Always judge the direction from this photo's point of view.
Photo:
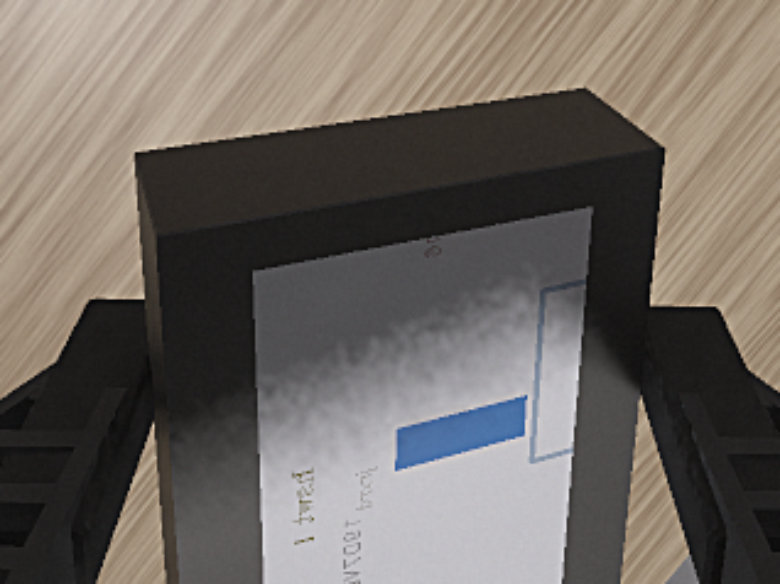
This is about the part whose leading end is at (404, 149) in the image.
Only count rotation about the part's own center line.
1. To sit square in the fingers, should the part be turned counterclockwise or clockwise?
Clockwise
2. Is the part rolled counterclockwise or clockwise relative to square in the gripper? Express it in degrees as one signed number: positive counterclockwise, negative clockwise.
+21
